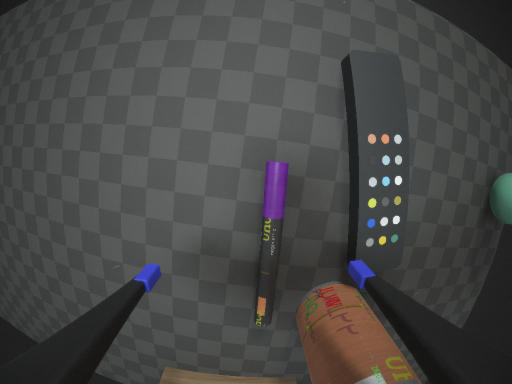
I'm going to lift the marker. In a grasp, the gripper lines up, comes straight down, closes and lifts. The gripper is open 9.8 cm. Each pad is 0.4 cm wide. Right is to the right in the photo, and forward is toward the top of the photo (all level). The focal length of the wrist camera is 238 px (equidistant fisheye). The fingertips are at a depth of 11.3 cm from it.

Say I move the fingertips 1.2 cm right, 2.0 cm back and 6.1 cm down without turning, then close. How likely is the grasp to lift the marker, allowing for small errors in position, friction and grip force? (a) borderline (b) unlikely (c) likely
a

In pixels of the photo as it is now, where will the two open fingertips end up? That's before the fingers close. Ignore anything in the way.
[206, 256] and [330, 253]
